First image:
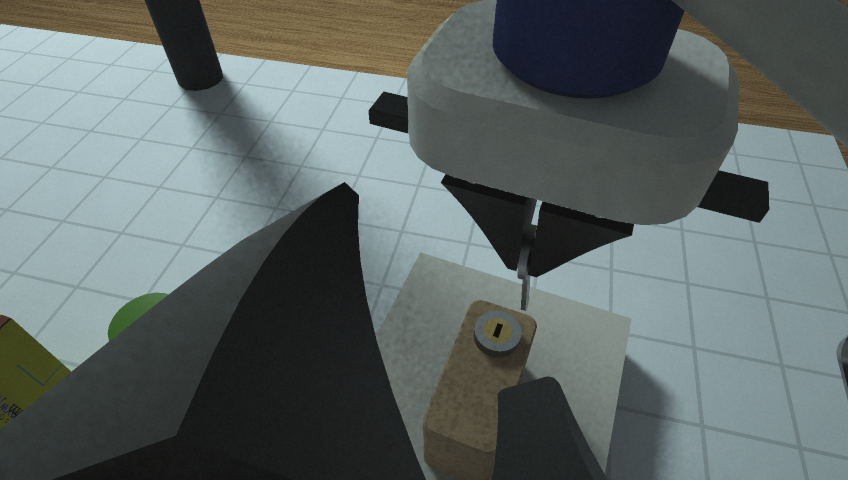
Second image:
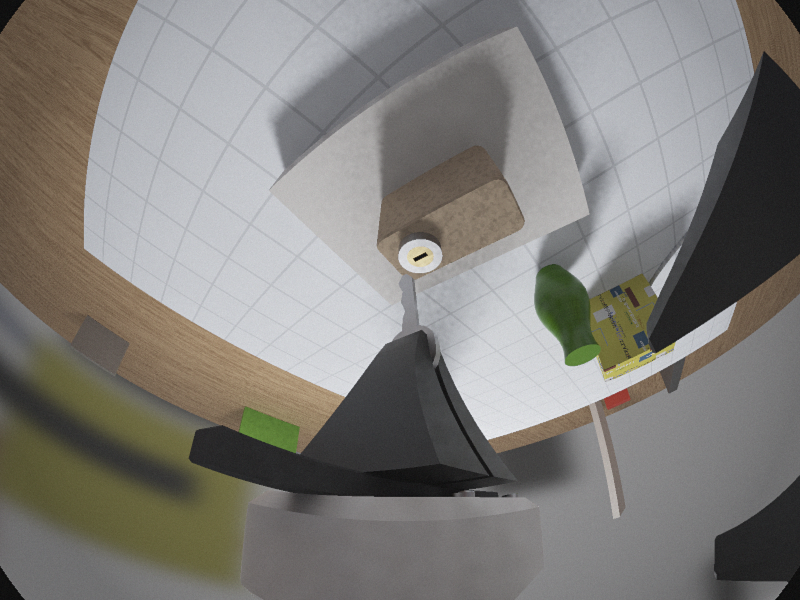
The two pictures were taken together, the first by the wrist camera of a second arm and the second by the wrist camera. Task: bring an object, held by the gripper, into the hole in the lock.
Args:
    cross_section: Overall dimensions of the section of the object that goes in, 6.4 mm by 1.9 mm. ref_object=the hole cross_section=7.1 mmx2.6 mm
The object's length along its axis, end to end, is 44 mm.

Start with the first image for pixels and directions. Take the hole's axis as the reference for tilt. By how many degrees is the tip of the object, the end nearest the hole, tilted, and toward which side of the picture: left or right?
6° to the right
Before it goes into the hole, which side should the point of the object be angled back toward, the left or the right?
It should be angled back toward the left.
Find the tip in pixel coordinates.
(524, 308)
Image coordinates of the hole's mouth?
(497, 330)
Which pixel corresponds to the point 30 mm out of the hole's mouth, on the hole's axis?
(505, 290)
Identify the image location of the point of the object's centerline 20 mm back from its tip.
(526, 277)
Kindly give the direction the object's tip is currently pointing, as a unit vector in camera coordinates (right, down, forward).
[0.10, 0.67, 0.73]
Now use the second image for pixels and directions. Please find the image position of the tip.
(405, 276)
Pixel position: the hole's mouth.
(420, 257)
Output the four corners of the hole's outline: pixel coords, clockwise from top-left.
(412, 258), (425, 251), (428, 255), (415, 262)
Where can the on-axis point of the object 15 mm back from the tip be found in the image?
(408, 305)
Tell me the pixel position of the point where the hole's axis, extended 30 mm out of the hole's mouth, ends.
(423, 306)
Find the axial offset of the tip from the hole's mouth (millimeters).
18.9
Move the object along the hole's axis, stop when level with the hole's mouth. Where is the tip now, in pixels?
(405, 247)
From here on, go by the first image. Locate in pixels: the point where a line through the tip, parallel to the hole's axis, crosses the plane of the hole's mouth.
(518, 332)
